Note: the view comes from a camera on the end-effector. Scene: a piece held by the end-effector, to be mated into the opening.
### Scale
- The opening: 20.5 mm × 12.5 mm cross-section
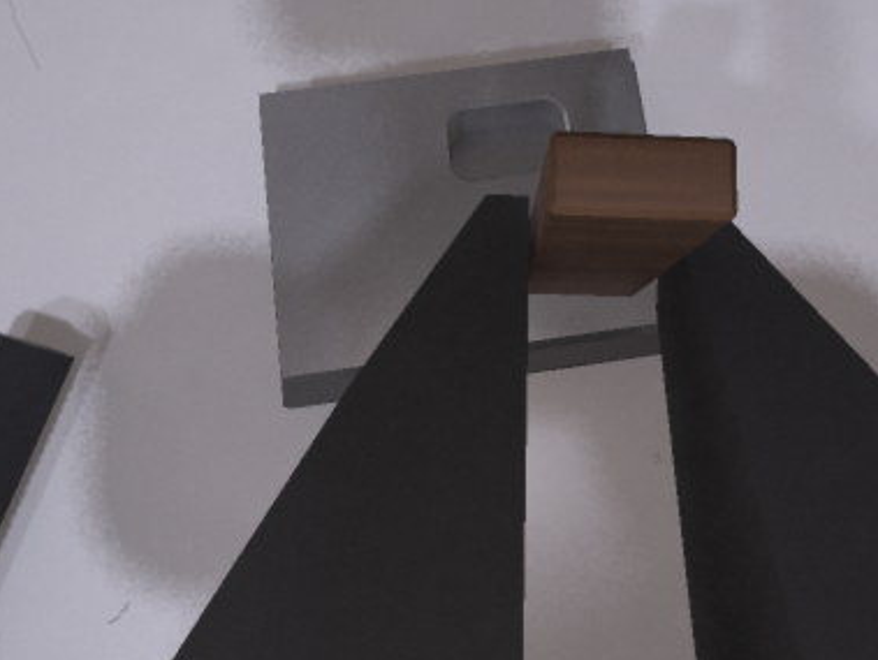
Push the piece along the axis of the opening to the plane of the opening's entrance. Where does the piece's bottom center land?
(564, 310)

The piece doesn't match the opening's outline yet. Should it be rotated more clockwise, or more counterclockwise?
It should be rotated more counterclockwise.

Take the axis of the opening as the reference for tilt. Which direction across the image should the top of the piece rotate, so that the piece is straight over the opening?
Left

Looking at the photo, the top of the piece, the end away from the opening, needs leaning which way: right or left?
left

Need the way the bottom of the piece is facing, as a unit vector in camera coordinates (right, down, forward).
[-0.06, 0.22, 0.97]

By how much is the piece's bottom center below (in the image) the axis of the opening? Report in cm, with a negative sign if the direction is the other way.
2.97

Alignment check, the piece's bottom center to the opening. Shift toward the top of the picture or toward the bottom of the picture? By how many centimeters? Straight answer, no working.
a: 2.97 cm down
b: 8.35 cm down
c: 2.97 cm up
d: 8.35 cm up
c

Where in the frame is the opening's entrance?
(507, 137)

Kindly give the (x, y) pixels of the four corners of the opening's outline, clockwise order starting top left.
(443, 111), (561, 96), (571, 164), (452, 180)

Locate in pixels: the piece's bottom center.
(578, 270)

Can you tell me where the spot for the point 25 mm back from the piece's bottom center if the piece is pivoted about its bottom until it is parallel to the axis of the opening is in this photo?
(594, 228)

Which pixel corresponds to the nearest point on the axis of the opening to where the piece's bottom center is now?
(506, 51)

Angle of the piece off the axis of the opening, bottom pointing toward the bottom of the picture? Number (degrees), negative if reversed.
-2.1

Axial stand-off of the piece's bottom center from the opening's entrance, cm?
3.86 cm

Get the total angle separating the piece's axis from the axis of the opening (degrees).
2.7
